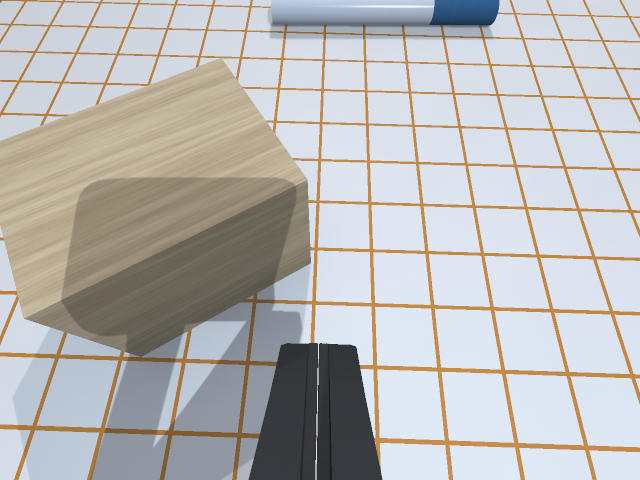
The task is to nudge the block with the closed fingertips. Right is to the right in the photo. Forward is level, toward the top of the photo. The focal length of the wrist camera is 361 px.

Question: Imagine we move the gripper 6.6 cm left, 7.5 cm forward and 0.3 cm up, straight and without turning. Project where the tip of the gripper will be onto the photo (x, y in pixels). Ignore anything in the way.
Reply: [118, 114]

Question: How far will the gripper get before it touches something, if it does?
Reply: About 3.7 cm

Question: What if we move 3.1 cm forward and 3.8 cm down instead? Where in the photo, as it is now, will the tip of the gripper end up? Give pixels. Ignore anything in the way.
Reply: [318, 281]

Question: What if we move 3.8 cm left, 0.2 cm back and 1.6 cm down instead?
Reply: [185, 368]

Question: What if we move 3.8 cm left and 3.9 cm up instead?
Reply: [70, 311]

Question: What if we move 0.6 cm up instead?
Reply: [318, 347]
